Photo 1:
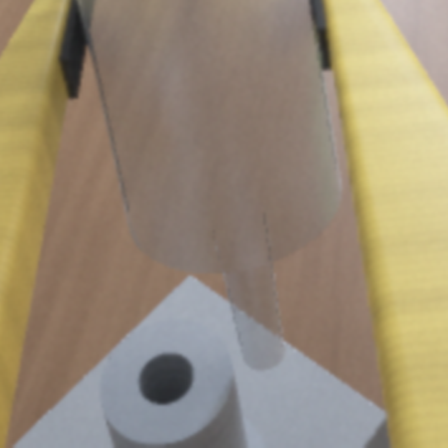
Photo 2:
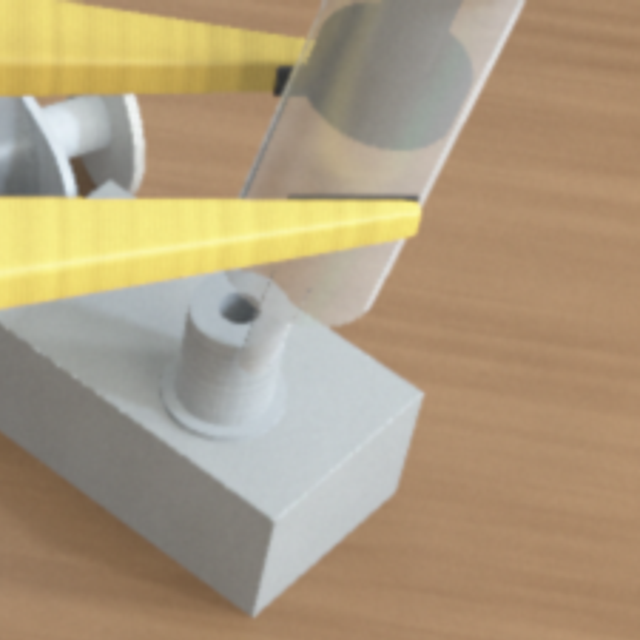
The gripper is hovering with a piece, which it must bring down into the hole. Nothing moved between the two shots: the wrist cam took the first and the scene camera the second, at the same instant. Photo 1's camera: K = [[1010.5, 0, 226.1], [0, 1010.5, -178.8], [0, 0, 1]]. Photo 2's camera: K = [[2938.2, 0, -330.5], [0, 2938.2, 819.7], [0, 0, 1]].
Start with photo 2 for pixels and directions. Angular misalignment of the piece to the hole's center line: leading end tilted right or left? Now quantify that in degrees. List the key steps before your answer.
Leading end at (253, 362)
50 mm back along its center line: (381, 87)
If it were straight, that would be at (310, 90)
The difference has a component of 70.1 px right
At about 8.33 px/mm, that's 70.1 / 8.33 = 8.4 mm
Its upper end leans asin(8.4 / 50) = 10° that way, so its leading end points left
Answer: 10 degrees left
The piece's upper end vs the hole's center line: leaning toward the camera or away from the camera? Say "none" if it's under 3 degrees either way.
away
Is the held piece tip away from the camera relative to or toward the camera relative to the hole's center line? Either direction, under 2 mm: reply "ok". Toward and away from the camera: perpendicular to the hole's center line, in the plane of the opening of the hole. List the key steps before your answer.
Photo 2: leading end at (253, 362), hole at (239, 308)
Photo 1: leading end at (263, 353), hole at (166, 378)
Let g be the gap along the axis, d the offset away from photo 2's camera, and s the offset to the right in photo 2
s ≈ 3.3 mm
In photo 2 it looks -6.9 mm out along the axis: 0.68 g + 0.73 d = -6.9
In photo 1 it looks 10.3 mm across the axis (right is positive): -0.89 d + 0.45 s = 10.3
Solving: g = 0.5 mm, d = -9.9 mm
Answer: toward
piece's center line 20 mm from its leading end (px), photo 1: (232, 188)
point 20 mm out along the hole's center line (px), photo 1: (132, 238)
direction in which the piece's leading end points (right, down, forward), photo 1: [0.16, 0.95, 0.25]
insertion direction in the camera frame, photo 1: [0.14, 0.90, 0.42]
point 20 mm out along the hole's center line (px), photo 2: (260, 205)
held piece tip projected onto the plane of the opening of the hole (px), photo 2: (252, 365)
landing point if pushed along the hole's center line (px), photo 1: (264, 357)
